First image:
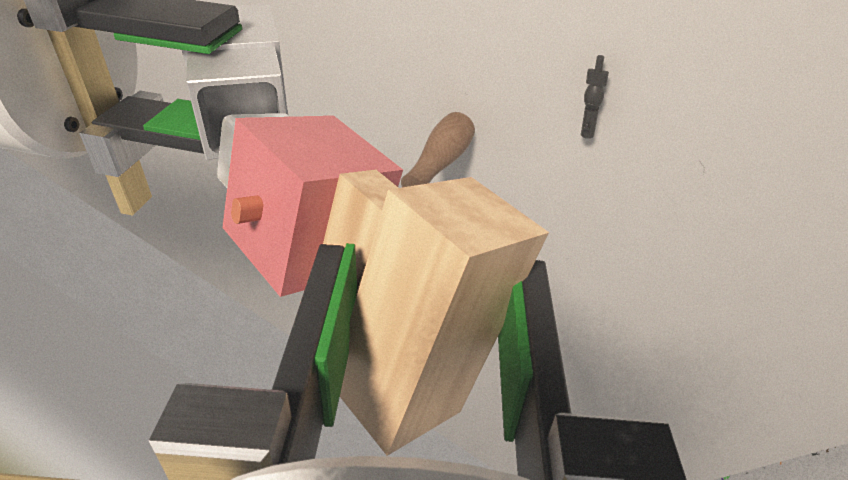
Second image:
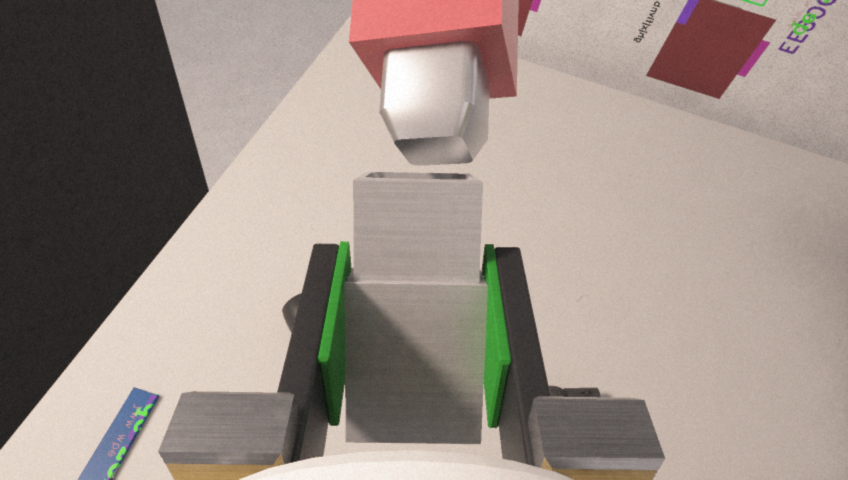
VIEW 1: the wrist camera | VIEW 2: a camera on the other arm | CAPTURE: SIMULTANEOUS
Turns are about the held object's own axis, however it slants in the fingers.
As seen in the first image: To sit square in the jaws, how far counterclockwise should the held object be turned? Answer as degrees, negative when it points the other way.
+19

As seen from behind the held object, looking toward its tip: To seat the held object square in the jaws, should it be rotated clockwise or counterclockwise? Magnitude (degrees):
19° counterclockwise
